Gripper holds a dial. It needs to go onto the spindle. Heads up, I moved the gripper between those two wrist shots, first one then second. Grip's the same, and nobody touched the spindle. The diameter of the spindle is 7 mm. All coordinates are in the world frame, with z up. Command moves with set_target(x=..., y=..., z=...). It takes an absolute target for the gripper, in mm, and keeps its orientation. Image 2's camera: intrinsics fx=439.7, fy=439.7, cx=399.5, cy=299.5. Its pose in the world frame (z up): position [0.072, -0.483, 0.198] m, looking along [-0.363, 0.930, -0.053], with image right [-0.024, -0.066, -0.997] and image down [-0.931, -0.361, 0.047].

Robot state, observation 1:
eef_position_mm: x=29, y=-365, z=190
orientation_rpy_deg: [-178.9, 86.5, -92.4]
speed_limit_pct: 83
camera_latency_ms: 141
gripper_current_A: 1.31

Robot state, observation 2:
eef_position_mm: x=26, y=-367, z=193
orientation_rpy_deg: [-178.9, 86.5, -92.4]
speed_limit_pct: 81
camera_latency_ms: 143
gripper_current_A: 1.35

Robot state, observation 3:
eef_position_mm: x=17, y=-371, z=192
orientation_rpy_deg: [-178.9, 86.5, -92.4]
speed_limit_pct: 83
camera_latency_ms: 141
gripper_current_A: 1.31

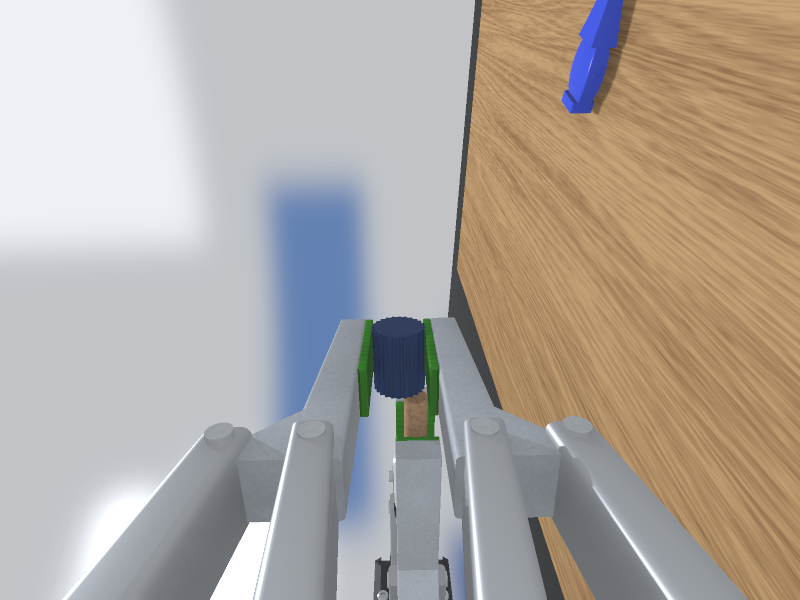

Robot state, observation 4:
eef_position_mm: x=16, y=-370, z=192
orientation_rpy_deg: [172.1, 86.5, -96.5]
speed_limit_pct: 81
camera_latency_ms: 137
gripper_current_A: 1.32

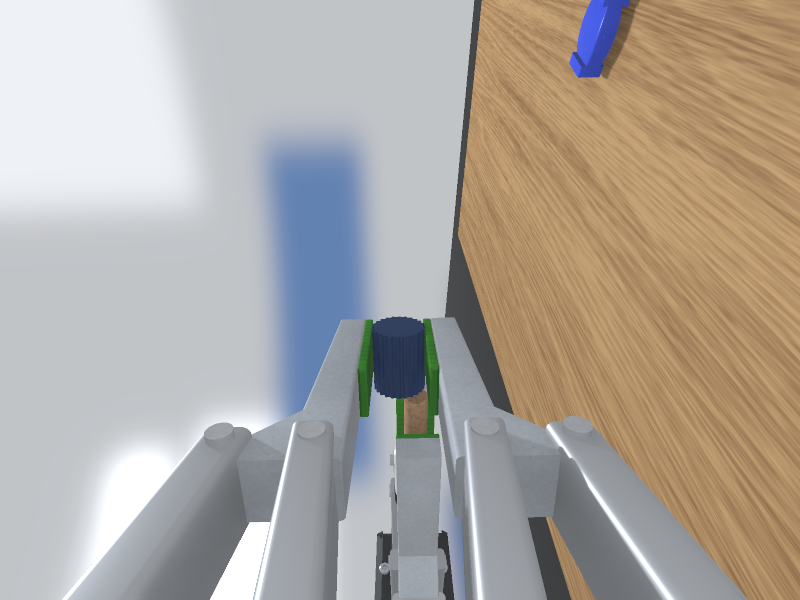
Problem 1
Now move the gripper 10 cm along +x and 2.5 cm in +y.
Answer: set_target(x=116, y=-345, z=192)
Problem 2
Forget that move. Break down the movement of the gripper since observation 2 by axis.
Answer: x=-10, y=-3, z=-1
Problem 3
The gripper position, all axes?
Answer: x=16, y=-370, z=192
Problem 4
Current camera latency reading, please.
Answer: 137 ms
